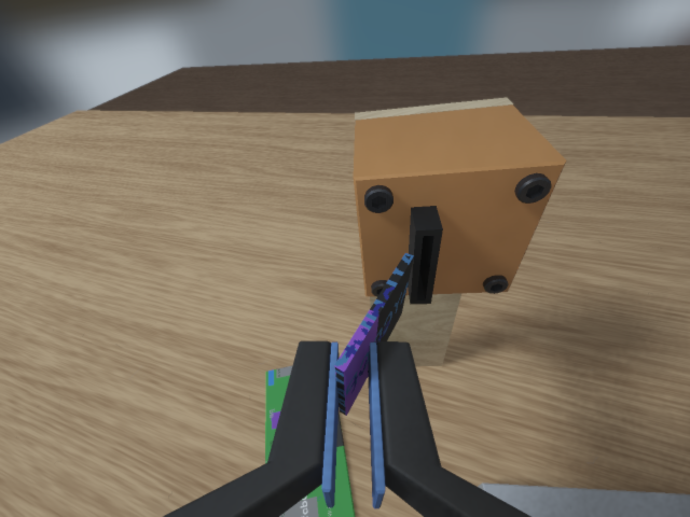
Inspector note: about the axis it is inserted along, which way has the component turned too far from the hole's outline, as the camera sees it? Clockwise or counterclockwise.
clockwise
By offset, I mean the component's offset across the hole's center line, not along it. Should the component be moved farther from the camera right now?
No
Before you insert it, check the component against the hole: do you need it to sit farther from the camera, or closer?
Closer
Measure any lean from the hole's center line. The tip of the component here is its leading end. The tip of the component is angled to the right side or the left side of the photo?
It is angled to the right side.
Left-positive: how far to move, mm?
-5.7 mm
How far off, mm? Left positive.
5.7 mm
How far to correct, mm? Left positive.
-5.7 mm
